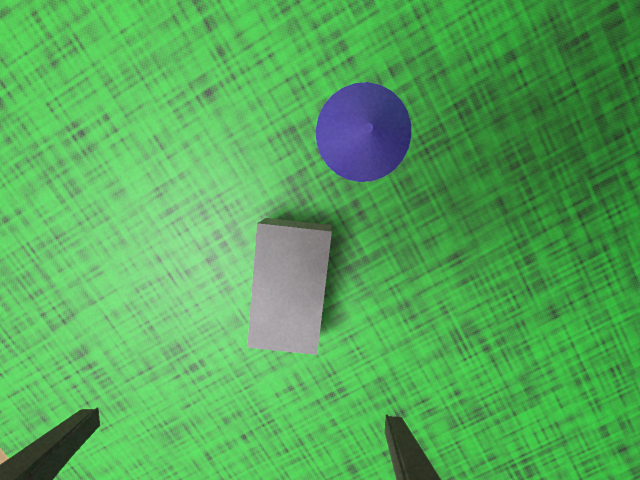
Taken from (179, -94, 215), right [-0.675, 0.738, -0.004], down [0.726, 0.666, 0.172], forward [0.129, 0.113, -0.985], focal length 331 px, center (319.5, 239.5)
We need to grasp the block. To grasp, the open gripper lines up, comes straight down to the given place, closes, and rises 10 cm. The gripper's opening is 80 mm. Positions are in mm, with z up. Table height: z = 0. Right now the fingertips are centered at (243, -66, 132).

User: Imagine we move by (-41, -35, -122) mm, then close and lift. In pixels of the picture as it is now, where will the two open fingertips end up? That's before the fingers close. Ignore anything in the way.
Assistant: (223, 200) and (353, 203)

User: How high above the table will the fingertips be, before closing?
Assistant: 10 mm

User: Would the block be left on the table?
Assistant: Yes

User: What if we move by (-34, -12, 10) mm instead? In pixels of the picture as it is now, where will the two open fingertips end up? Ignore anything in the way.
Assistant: (112, 319) and (457, 328)

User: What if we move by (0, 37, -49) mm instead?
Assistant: (241, 389) and (423, 394)
